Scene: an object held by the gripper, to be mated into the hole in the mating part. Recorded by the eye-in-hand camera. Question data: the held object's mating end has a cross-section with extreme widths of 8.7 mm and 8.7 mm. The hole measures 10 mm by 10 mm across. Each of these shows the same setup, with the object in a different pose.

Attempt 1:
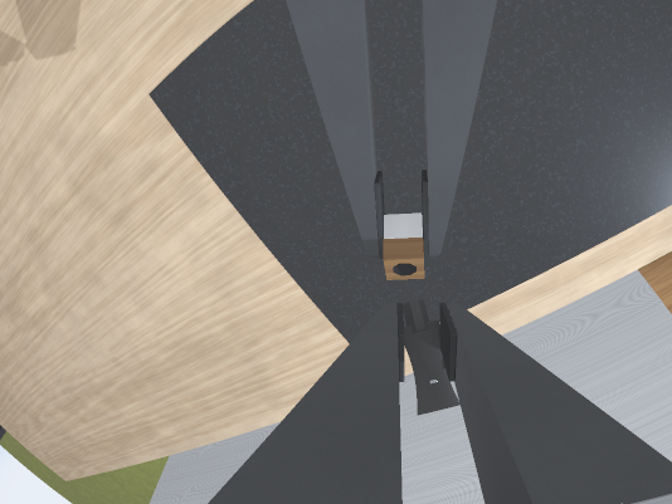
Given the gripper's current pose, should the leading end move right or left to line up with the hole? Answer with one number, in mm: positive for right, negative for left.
-3.1
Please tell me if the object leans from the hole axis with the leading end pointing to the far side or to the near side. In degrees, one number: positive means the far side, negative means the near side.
-11.3
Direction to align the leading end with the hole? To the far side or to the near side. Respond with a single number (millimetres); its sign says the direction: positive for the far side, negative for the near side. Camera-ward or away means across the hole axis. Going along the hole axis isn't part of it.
0.2
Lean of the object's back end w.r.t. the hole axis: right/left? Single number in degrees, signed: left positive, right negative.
-12.1

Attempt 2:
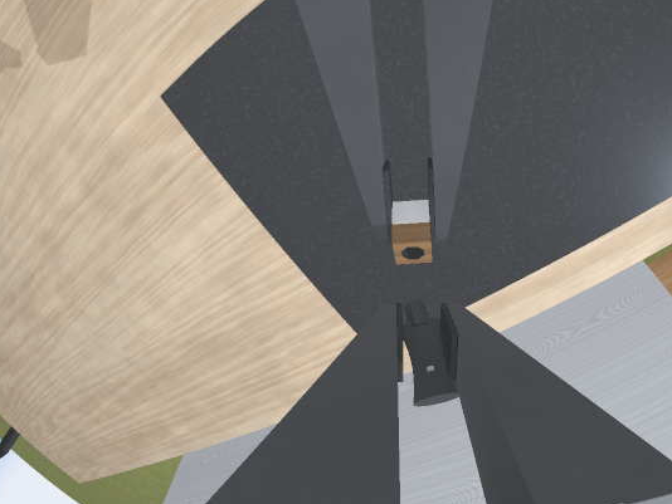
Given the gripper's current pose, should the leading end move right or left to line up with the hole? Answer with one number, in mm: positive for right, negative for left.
0.0
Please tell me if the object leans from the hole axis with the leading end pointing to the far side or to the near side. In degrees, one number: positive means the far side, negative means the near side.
14.3
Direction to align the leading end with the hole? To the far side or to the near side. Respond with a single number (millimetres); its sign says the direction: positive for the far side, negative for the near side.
-0.4
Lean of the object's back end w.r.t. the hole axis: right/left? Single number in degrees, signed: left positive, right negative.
-9.2

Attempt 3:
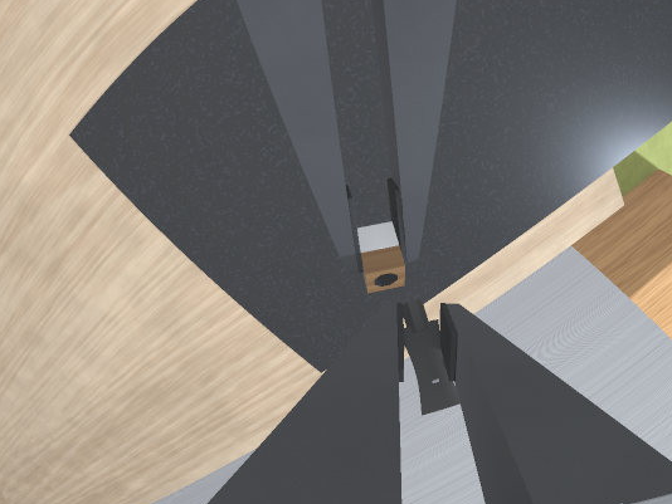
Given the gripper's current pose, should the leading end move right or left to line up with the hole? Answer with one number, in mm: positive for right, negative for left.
-7.5
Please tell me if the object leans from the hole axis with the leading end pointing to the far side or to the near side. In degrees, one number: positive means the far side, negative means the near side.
-12.3
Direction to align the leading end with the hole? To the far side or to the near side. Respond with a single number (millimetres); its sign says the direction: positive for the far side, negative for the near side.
1.8
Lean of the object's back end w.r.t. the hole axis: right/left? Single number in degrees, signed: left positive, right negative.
-0.9

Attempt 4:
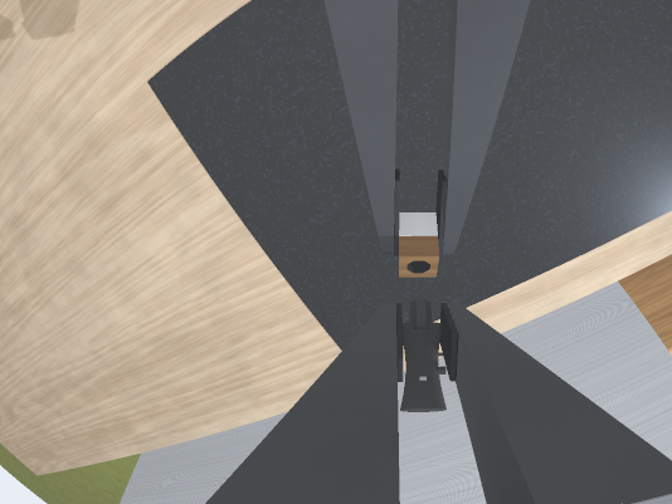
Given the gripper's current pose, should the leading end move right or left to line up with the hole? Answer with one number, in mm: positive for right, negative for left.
0.0
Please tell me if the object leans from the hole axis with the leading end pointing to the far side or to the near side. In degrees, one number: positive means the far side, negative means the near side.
0.0
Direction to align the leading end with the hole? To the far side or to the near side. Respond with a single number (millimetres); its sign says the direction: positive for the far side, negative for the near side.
0.0
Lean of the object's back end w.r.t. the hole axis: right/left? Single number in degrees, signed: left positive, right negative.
0.0

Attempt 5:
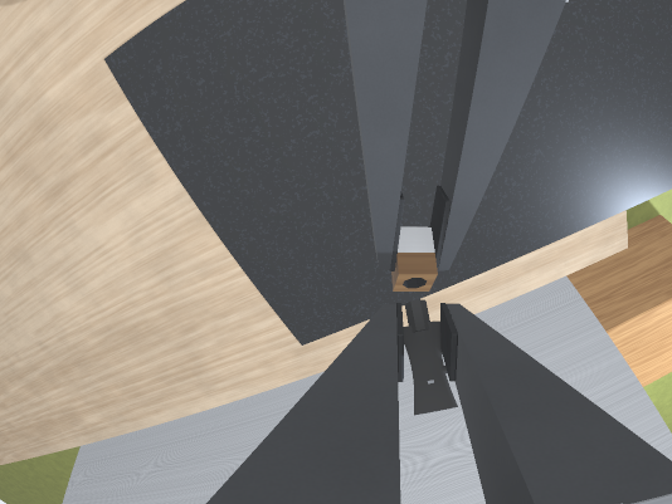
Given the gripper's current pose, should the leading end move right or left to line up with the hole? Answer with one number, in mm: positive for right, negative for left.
0.6
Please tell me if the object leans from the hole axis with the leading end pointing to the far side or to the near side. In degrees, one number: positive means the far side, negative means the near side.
-6.3
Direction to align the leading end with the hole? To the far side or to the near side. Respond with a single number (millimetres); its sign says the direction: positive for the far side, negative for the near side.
7.0
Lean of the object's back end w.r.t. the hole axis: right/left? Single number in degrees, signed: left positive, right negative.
-5.0
